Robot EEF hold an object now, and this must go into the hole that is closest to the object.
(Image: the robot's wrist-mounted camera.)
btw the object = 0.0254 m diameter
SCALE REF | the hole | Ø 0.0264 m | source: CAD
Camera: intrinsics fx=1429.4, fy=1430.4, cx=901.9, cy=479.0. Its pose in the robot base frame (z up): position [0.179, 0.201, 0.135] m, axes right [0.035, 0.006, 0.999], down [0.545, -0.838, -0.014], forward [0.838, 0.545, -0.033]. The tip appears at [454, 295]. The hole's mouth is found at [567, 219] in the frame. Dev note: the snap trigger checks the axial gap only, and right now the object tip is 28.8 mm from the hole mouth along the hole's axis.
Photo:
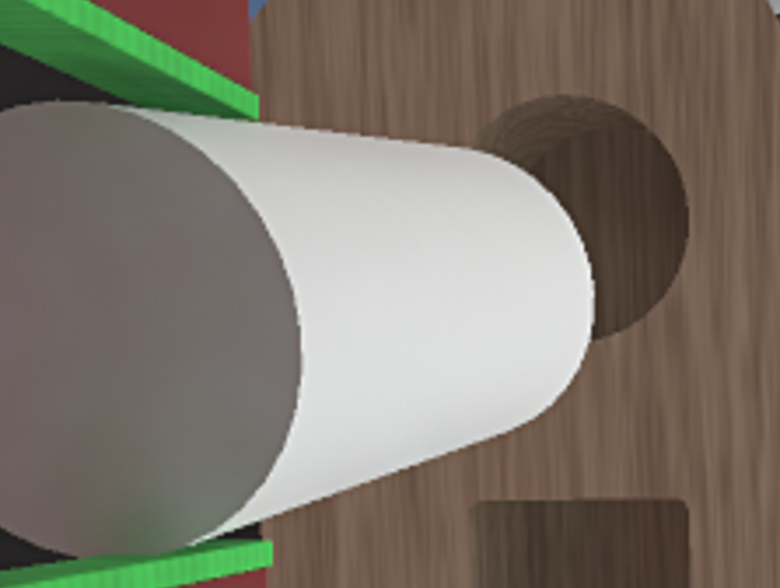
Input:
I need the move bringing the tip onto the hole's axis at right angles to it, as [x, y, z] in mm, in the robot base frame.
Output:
[-5.7, 7.2, 2.7]
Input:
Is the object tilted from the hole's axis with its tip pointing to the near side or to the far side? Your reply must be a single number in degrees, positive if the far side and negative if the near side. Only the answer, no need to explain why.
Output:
-4
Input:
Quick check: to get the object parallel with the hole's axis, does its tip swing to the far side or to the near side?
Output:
Far side
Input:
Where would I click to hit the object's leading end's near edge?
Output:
[591, 329]
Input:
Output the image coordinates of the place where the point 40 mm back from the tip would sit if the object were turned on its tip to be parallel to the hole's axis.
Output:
[225, 267]
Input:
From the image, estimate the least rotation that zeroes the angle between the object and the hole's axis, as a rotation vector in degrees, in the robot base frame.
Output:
[-3, 4, -5]
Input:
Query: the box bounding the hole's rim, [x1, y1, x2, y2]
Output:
[446, 95, 688, 342]
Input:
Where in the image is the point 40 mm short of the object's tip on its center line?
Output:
[171, 327]
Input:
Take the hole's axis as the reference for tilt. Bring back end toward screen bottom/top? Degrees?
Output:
Toward screen top, 6°
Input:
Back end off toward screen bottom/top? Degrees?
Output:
Toward screen bottom, 6°
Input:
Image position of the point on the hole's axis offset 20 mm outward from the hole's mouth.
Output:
[510, 199]
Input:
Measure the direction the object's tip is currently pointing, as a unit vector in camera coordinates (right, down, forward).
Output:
[0.12, -0.17, 0.98]
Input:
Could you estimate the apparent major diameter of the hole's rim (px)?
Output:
249 px
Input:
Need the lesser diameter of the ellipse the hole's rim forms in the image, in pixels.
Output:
240 px
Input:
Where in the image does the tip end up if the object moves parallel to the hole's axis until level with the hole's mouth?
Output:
[546, 306]
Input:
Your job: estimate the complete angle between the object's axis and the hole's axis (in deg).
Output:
7 degrees
